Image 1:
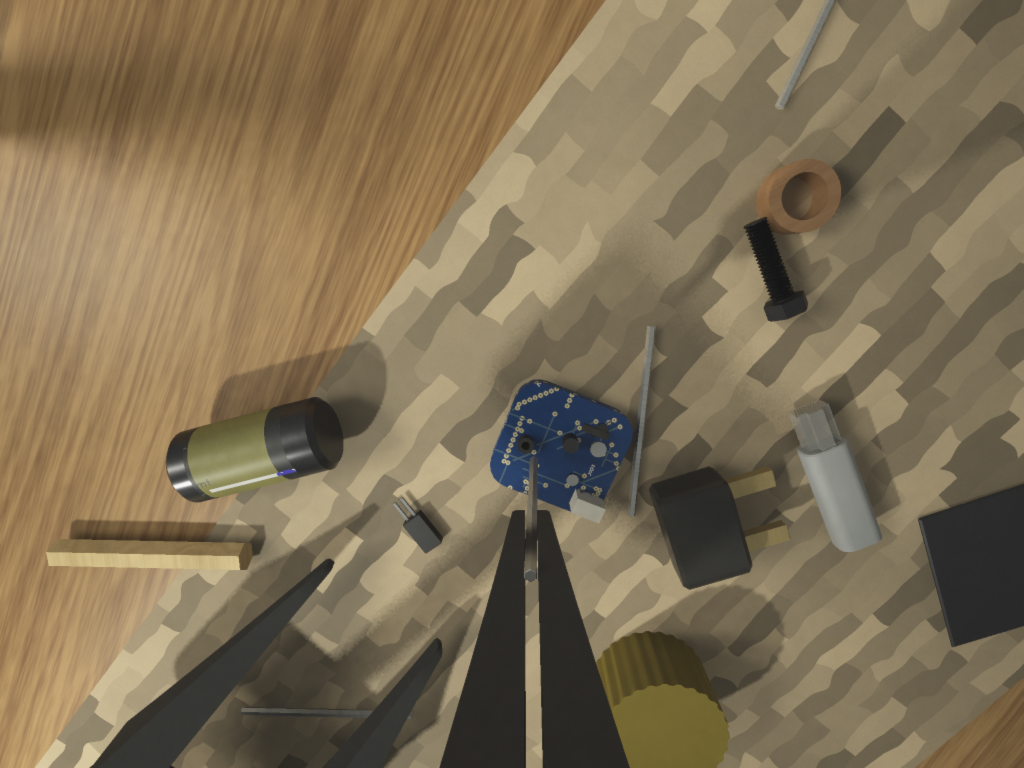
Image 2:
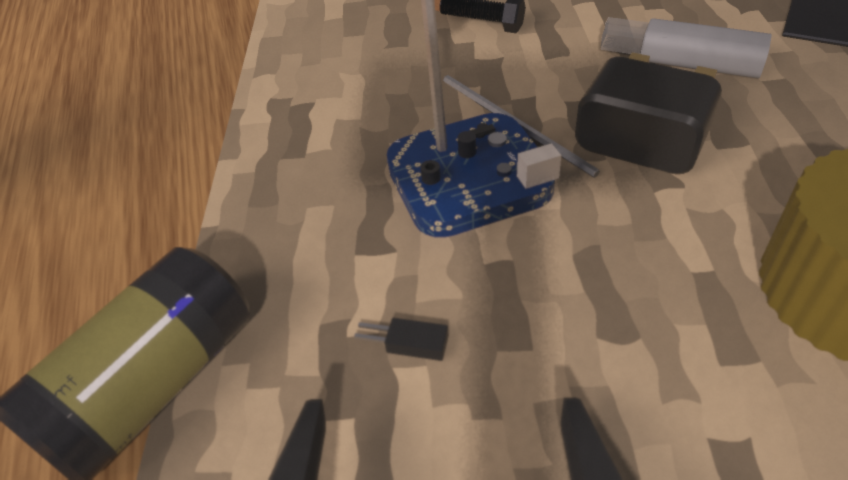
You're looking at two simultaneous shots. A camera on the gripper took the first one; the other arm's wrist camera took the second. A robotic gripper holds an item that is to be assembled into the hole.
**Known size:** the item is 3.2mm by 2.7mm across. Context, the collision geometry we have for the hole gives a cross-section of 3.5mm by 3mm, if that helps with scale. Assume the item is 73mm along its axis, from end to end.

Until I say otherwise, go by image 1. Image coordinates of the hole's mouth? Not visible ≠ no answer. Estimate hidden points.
x=525, y=445
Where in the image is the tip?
x=533, y=460
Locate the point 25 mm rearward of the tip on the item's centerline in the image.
x=533, y=488
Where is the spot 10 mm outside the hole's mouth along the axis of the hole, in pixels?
x=525, y=455
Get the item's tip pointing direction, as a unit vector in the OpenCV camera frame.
[0.05, -0.20, 0.98]
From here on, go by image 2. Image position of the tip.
x=442, y=148
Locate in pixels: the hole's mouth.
x=430, y=166
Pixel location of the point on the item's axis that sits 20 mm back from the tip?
x=436, y=91
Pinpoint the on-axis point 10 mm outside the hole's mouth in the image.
x=427, y=140
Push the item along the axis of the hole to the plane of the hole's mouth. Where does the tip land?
x=443, y=166
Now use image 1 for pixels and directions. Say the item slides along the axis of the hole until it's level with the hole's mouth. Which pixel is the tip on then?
x=533, y=453
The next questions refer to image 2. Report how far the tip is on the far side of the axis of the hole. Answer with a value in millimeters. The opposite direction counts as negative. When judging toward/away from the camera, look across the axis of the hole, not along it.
0
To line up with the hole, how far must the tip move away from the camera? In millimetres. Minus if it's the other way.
0
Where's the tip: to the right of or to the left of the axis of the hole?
right
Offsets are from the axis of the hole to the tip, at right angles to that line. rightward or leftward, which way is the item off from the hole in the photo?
rightward
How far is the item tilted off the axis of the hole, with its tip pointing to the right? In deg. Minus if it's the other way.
1.2
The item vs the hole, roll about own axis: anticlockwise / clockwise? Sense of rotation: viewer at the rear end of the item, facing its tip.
anticlockwise
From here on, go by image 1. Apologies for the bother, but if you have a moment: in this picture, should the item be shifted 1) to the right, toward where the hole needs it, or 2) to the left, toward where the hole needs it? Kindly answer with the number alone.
2
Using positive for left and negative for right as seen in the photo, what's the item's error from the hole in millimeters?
-3 mm
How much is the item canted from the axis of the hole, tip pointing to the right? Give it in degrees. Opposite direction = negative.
1.2
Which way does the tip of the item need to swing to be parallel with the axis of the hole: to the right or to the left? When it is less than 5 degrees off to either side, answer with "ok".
ok
